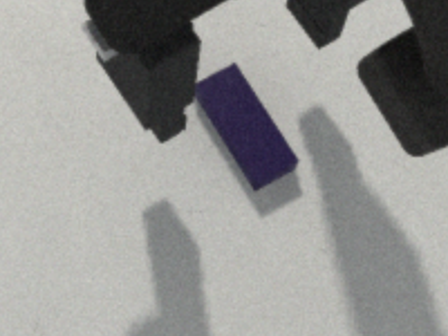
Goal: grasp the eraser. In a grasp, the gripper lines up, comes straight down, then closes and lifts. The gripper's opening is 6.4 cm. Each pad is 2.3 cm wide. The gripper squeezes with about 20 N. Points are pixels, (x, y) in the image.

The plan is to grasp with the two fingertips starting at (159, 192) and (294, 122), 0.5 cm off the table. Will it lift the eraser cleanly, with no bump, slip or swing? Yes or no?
Yes
